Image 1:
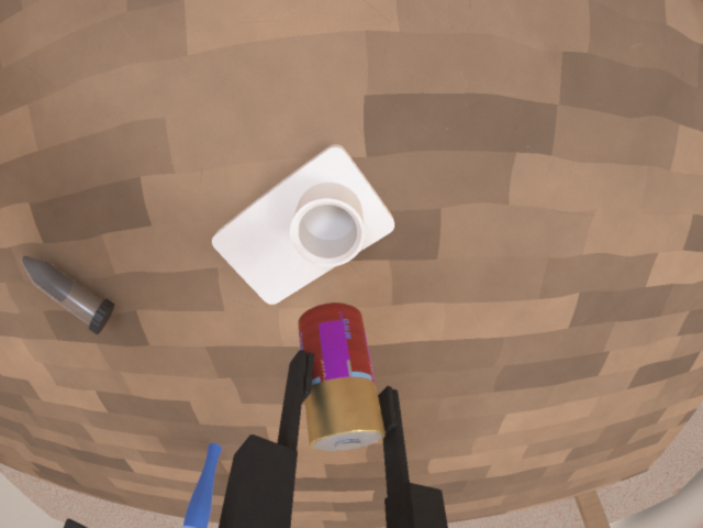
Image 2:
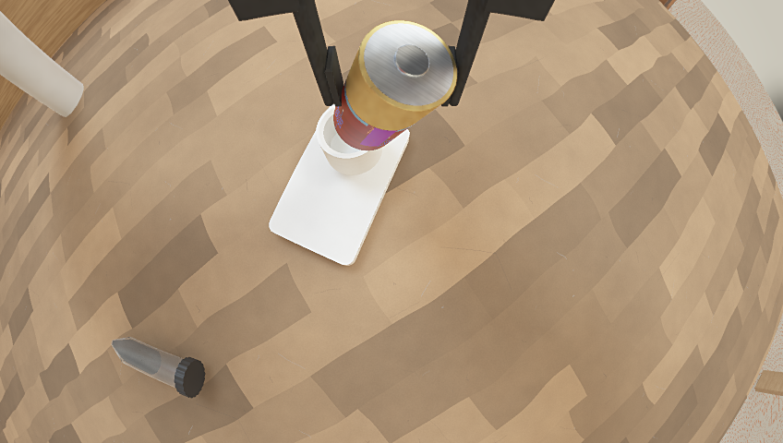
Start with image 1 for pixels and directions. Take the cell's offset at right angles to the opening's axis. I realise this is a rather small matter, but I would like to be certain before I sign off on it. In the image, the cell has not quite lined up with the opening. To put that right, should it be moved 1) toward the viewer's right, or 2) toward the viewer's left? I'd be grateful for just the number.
2
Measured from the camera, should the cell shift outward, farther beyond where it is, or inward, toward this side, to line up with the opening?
Inward
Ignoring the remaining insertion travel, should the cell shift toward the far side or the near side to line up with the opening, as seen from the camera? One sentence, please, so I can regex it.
It should shift toward the near side.
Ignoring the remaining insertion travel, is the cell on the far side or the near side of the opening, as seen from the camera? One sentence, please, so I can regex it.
It is on the far side.
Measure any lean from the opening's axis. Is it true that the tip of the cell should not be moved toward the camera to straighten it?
Yes
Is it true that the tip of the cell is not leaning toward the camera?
No
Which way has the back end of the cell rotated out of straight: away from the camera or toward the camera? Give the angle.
Away from the camera, 18.8°
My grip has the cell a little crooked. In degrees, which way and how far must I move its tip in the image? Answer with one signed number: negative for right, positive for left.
-9.7°
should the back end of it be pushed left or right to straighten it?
left
